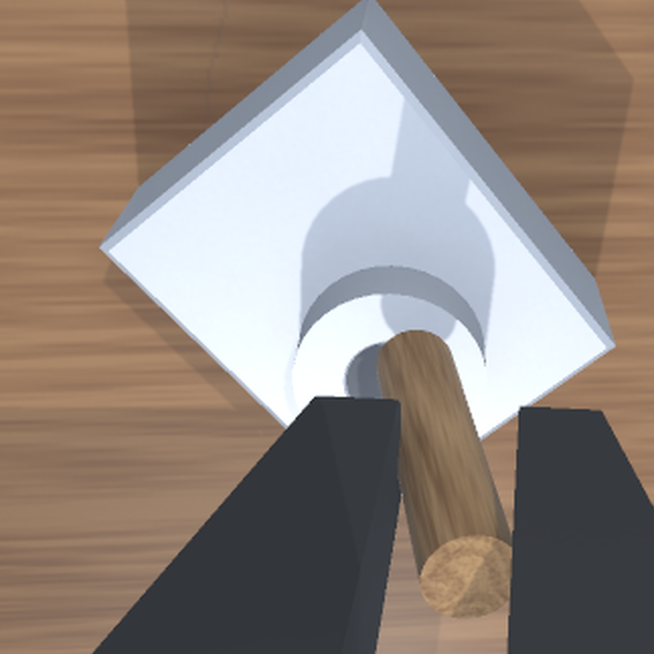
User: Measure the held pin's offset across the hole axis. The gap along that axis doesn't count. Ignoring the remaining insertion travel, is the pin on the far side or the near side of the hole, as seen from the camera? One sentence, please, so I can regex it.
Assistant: It is on the near side.

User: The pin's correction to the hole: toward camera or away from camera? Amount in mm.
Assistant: Away from camera, 4.3 mm.

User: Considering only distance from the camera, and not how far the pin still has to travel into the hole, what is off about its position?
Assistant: It is too close to the camera

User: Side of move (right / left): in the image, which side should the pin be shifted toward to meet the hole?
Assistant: Left

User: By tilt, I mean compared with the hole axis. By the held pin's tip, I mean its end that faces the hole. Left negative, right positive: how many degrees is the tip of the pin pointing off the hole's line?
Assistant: -7°

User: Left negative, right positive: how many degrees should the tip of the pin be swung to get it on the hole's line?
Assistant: 7°

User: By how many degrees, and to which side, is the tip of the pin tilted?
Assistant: 7° to the left
